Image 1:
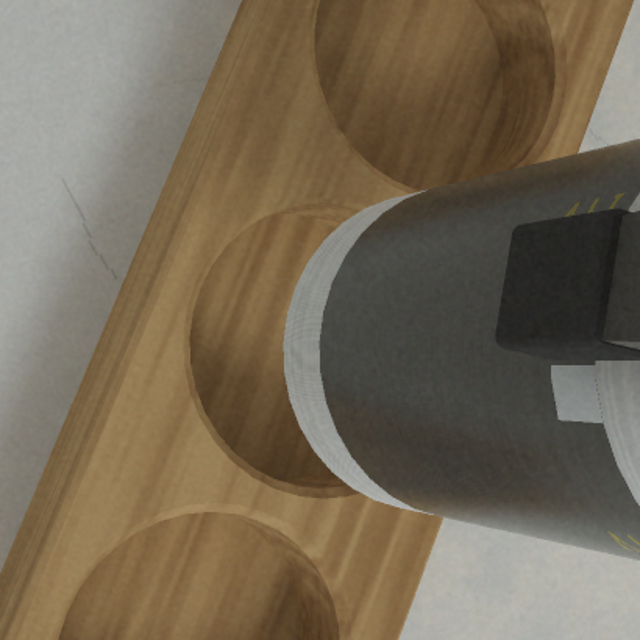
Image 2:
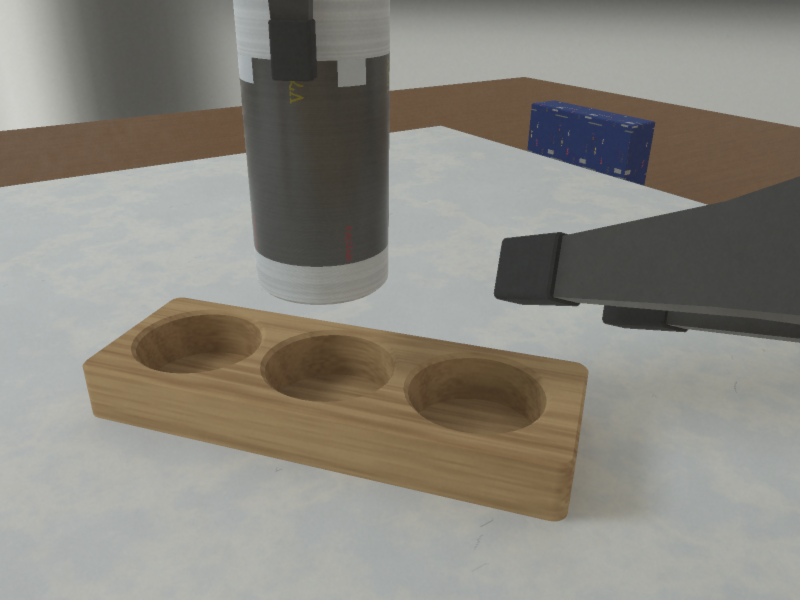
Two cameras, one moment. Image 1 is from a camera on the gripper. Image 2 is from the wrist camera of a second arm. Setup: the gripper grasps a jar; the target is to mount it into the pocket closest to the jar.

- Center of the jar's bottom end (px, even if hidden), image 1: [425, 352]
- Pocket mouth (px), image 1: [330, 346]
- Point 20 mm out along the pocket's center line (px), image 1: [371, 345]
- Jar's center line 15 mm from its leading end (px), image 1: [465, 352]
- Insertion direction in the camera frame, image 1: [-0.46, -0.02, 0.89]
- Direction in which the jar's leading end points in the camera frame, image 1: [-0.46, -0.02, 0.89]
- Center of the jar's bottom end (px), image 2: [323, 278]
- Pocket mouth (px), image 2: [330, 362]
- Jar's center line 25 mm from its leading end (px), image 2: [321, 224]
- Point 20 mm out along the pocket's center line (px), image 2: [328, 325]
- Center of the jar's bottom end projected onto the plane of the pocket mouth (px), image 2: [326, 362]
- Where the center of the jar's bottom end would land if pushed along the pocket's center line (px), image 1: [329, 353]
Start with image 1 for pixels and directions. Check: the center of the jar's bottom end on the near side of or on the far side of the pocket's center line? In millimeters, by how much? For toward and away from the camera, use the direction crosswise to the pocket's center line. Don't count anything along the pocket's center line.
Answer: Near side, 0.2 mm
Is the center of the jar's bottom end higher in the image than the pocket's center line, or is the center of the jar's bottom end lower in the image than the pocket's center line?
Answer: Lower
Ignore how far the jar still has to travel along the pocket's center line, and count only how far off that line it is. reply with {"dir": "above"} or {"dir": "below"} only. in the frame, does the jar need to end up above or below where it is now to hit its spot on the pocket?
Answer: {"dir": "above"}
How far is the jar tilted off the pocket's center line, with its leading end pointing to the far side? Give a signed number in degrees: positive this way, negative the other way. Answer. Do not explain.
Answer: 0
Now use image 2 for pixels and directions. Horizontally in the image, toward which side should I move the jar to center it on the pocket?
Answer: The right.
